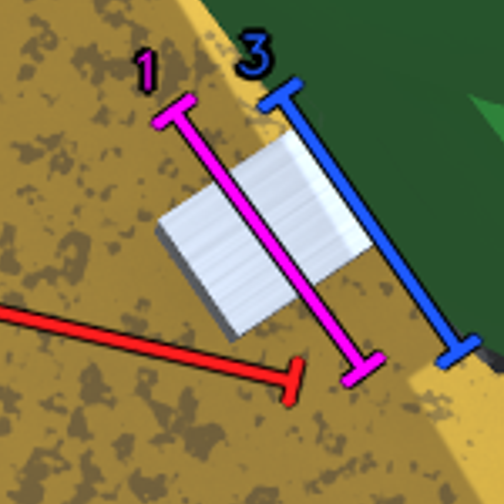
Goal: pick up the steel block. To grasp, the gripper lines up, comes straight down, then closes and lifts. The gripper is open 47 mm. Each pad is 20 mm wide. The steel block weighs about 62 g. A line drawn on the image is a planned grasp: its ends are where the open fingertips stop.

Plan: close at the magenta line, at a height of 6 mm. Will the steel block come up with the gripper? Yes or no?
Yes
